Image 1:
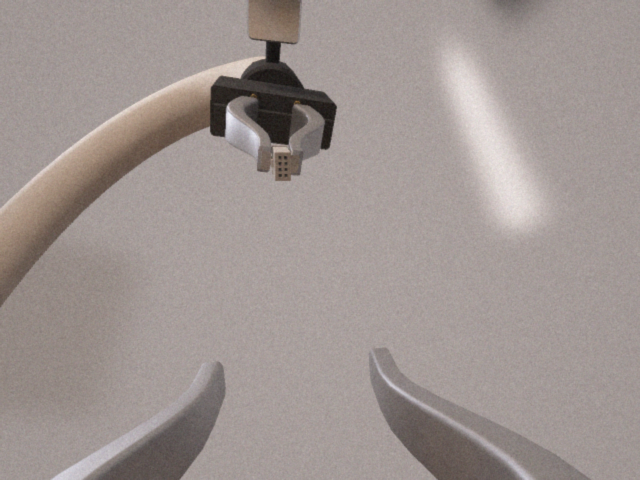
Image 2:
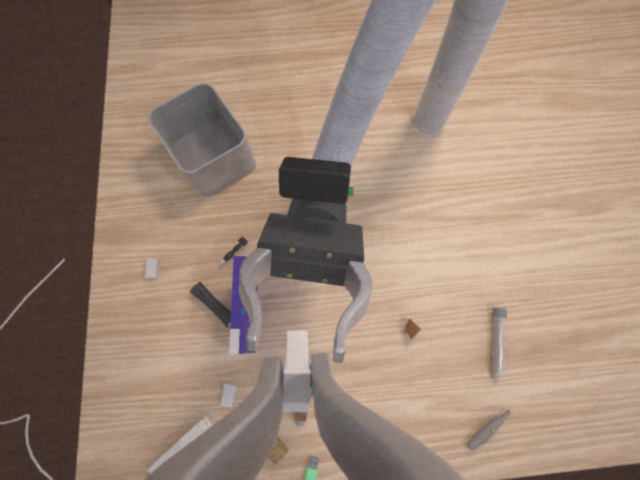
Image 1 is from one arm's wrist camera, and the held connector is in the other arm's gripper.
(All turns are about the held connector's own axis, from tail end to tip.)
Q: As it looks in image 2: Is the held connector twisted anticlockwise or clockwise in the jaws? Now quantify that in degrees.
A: clockwise, 7°
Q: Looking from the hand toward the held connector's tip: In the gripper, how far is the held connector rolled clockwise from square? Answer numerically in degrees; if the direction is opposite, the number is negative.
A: 7
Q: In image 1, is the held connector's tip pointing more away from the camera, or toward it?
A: toward
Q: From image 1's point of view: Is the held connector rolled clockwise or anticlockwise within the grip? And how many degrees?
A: anticlockwise, 7°
